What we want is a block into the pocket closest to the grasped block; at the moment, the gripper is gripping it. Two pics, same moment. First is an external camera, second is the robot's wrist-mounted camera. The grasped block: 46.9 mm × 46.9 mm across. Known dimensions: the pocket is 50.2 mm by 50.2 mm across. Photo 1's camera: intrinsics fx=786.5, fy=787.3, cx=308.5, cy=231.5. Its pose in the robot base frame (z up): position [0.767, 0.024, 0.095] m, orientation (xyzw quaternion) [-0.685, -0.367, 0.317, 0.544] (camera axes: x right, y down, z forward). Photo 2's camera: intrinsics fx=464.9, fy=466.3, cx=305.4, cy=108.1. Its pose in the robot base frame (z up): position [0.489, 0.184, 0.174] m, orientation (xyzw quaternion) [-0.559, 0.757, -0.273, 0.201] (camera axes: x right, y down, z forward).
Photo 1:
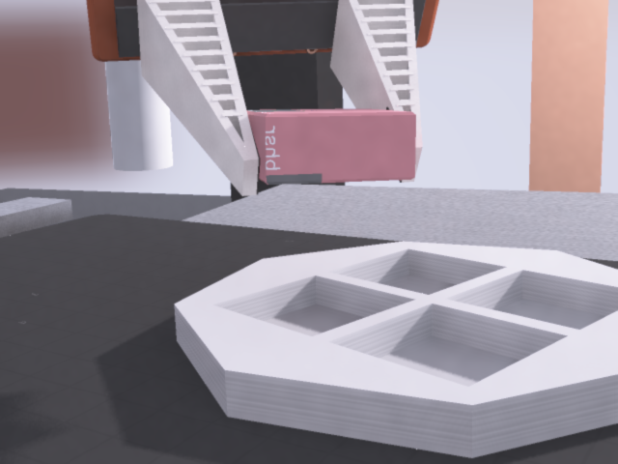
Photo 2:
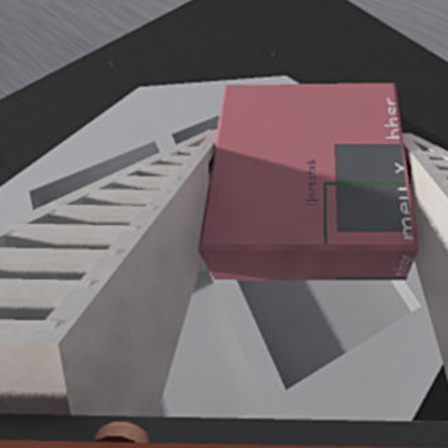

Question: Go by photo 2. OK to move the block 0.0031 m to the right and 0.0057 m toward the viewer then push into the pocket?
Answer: No. Roll the block 29° anticlockwise, as seen from its upper end. Then make that move, and guide it straight in.
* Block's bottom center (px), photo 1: (322, 174)
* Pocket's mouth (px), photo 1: (313, 302)
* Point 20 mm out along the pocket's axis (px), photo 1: (311, 246)
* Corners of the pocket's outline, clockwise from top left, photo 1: (212, 304), (315, 275), (415, 299), (311, 336)
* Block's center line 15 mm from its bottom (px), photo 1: (322, 128)
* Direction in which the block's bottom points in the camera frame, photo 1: [0.01, 0.98, 0.18]
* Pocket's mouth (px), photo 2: (317, 275)
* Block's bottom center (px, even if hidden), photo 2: (310, 195)
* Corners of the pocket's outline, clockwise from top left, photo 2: (222, 247), (341, 188), (421, 306), (285, 390)
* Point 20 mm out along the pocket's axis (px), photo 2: (319, 252)
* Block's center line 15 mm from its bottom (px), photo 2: (308, 167)
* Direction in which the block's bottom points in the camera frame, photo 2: [0.03, 0.62, 0.78]
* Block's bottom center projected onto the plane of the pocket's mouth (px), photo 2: (309, 259)
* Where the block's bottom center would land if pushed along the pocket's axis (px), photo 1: (326, 306)
